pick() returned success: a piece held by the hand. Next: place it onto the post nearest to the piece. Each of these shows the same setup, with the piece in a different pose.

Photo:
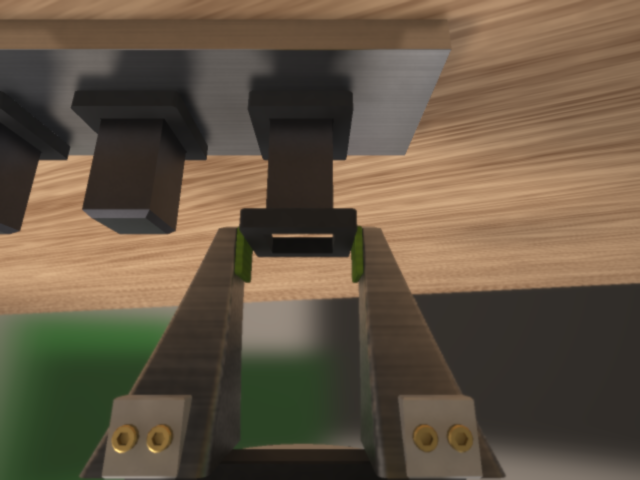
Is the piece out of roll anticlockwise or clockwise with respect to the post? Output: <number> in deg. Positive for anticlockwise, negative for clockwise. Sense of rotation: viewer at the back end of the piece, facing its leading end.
0
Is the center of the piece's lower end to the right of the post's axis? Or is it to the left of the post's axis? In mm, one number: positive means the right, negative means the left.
0
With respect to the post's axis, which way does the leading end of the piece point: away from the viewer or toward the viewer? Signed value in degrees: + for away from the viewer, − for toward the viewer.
0
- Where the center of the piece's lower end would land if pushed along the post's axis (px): (301, 226)

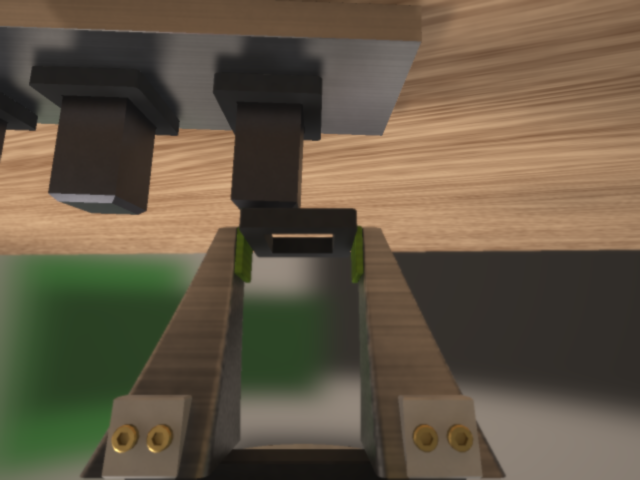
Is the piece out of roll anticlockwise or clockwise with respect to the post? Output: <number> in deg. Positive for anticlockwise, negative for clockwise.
1
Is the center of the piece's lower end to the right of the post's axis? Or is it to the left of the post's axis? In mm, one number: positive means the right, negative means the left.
11
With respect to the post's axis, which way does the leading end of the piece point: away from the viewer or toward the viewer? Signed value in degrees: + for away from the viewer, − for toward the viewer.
9
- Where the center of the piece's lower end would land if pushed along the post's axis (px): (301, 214)

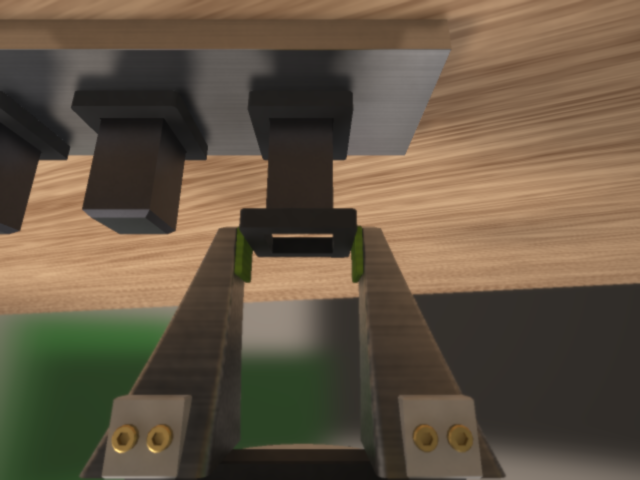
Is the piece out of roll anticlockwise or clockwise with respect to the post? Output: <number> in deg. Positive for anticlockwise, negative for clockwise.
0
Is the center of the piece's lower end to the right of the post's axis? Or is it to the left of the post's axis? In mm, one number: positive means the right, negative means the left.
0
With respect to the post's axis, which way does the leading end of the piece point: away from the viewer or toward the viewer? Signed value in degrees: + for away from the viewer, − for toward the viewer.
0
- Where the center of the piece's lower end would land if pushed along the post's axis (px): (301, 226)

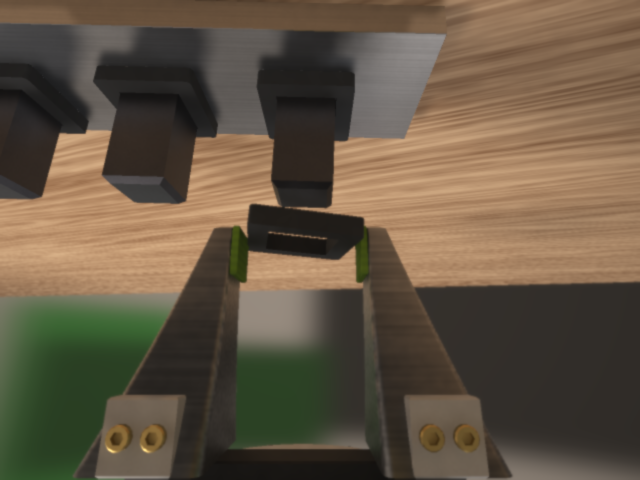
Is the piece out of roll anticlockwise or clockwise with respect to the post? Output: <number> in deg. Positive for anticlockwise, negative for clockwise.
-11
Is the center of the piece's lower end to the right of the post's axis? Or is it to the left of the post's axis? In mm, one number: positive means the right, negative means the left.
0
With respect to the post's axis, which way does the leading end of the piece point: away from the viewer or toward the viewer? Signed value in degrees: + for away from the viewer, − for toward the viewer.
-1
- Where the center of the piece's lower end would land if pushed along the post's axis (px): (303, 192)

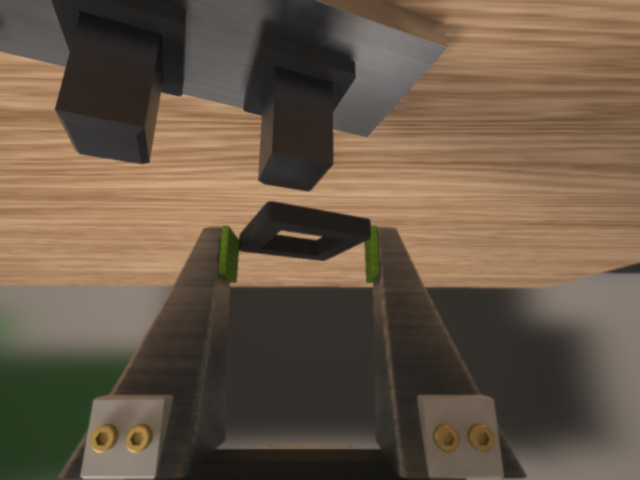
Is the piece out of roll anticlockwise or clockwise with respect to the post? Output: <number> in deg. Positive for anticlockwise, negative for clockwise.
-5
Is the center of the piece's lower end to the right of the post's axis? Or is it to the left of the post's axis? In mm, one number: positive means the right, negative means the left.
3
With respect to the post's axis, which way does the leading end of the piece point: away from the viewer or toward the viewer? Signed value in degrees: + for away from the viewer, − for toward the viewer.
0
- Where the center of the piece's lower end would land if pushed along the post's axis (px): (302, 180)

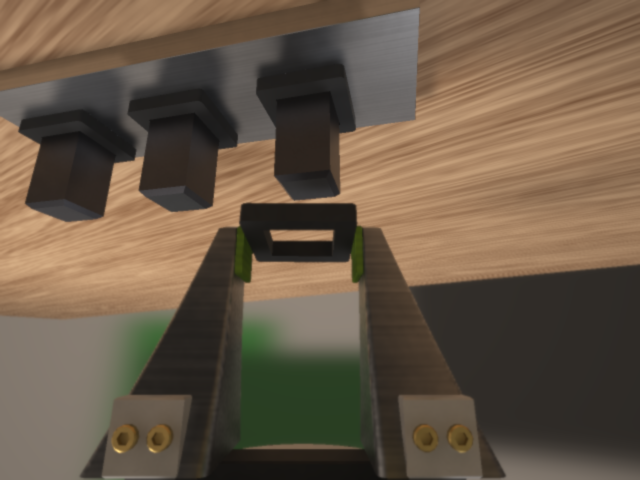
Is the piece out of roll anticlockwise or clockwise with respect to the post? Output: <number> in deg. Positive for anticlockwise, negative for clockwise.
-13
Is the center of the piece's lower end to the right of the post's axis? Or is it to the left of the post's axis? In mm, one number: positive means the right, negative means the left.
-3
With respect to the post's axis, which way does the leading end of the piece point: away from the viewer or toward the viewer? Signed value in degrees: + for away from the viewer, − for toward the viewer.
6
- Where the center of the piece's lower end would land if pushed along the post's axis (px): (302, 176)

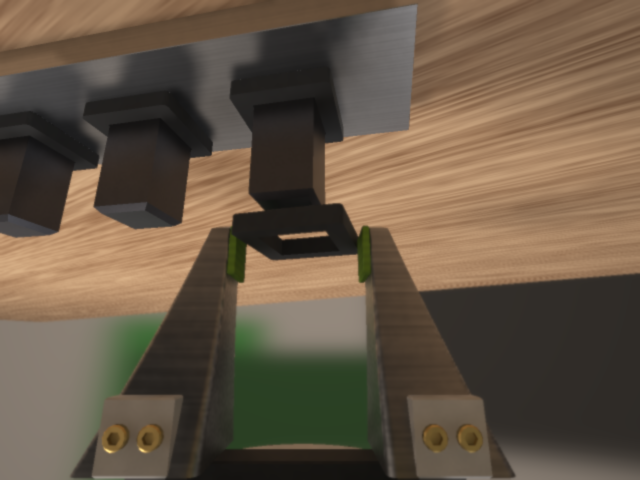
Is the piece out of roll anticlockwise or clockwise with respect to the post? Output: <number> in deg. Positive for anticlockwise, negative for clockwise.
3
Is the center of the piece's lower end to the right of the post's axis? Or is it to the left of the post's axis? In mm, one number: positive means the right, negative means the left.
4
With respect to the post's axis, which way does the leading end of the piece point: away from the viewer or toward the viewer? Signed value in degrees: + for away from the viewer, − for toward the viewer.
1
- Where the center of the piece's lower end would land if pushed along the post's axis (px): (301, 210)

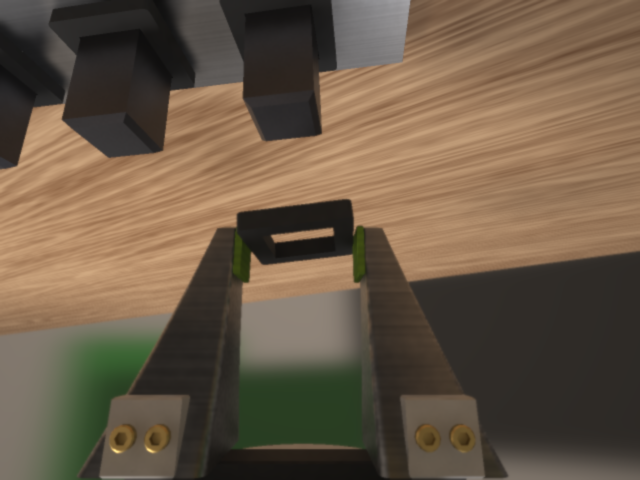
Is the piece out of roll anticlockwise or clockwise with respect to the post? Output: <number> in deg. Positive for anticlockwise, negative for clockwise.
-2
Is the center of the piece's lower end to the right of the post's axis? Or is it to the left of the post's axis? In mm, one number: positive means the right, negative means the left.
4
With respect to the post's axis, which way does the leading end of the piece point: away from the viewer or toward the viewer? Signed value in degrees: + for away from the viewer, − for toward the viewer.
2
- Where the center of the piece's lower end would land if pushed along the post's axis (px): (298, 154)
